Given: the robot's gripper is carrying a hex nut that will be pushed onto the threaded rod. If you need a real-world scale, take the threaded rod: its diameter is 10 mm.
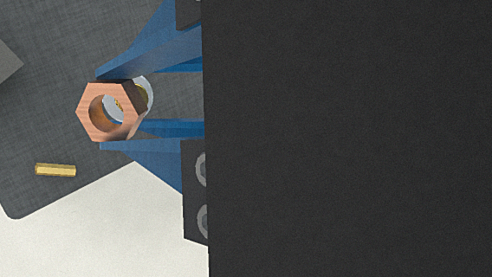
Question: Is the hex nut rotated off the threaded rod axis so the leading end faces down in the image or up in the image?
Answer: up

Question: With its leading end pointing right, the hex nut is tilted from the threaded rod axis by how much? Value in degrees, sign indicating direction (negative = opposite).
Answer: +26

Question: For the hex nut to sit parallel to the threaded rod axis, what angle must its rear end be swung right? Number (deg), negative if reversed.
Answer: +26

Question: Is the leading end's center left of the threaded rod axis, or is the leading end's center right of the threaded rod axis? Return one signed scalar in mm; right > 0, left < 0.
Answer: -5.1

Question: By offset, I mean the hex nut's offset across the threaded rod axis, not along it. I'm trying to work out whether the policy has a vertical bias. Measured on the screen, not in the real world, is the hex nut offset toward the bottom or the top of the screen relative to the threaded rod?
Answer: Bottom

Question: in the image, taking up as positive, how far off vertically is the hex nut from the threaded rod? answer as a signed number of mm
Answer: -1.7 mm

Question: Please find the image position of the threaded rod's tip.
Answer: (133, 99)

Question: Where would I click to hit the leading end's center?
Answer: (118, 106)

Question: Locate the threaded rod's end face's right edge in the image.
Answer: (148, 99)

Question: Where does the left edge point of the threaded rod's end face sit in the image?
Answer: (117, 99)

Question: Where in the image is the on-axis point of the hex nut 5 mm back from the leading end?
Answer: (111, 110)

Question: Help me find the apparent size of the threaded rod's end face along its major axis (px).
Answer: 32 px

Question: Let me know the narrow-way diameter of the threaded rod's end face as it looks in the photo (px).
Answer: 31 px

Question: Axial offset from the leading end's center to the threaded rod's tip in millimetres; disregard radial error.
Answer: Hard to tell from nearly end-on: about 3 to 15 mm. A look from the side would settle it.
